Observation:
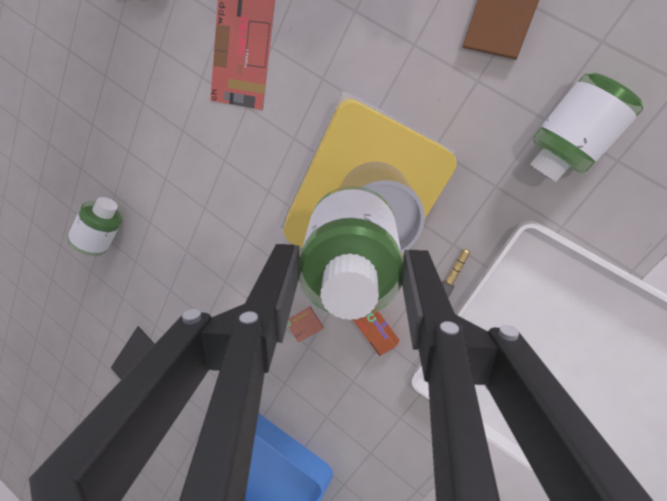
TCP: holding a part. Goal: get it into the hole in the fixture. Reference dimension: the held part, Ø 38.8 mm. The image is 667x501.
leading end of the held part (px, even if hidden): (352,224)
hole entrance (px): (382,221)
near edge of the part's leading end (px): (341,190)
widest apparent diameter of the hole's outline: 77 px
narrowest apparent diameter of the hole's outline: 70 px
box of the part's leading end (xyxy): [315, 188, 390, 257]
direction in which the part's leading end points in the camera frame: [0.05, -0.47, 0.88]
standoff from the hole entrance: 52.6 mm
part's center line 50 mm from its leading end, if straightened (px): (362,277)
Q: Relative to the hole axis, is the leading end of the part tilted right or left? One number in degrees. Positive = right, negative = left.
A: 5
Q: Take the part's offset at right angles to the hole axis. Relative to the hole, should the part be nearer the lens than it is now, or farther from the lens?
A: Farther
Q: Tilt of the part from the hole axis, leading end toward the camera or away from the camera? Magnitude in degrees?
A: toward, 1 degree
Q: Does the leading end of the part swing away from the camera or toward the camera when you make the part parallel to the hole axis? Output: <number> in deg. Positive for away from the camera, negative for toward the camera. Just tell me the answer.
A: 1
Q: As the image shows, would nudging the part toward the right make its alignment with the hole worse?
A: No
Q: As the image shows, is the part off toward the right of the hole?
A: No
